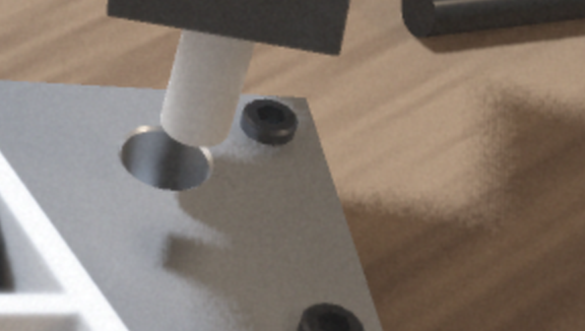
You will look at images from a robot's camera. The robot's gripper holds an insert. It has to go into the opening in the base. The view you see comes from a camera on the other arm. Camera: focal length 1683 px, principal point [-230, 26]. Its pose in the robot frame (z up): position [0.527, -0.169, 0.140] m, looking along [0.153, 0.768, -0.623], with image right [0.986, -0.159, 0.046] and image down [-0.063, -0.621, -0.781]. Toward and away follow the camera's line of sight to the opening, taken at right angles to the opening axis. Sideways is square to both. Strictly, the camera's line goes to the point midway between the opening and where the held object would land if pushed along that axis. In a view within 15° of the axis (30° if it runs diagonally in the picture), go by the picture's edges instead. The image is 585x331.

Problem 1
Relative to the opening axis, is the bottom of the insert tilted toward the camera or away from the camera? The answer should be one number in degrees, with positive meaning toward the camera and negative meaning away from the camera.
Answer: -2

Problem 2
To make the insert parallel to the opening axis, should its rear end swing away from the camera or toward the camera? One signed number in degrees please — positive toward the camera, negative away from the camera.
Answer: -2

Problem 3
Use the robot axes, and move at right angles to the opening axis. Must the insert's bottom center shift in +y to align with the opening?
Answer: yes

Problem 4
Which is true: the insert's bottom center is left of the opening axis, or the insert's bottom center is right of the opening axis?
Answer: right

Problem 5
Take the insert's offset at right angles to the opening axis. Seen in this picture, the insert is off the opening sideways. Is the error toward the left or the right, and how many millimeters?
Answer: Toward the right, 2.0 mm

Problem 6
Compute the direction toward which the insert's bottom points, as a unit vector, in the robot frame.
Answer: [0.02, 0.04, -1.00]

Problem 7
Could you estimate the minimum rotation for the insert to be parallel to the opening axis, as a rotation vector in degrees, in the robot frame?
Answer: [-2, 1, 0]

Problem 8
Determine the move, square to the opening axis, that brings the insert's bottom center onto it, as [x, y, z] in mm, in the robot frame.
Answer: [0.4, 4.7, 0.0]

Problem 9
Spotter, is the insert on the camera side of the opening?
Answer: Yes

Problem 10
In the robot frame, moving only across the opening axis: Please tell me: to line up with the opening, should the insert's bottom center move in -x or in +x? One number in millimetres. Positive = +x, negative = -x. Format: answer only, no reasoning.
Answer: +0.4

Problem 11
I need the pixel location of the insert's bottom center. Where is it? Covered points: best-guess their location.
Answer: [194, 123]

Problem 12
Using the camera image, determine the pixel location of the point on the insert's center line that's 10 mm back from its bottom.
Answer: [214, 50]

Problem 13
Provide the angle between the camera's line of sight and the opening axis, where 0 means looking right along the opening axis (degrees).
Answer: 49 degrees

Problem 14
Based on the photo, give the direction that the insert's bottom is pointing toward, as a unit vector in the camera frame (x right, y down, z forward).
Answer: [-0.03, 0.76, 0.65]

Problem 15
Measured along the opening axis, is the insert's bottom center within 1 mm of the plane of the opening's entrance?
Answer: no

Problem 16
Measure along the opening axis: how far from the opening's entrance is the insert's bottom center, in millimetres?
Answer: 9.2 mm

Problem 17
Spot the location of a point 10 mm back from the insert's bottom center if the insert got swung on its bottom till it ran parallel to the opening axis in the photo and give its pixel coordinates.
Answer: [215, 48]

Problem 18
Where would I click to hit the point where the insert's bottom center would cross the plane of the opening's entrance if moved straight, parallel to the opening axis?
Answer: [177, 187]

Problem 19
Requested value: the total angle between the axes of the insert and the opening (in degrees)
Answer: 2 degrees
